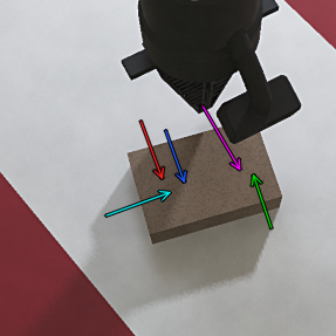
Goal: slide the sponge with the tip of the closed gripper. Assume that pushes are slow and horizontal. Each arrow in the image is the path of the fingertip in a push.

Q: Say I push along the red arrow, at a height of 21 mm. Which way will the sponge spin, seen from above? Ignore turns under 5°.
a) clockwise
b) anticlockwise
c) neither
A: b
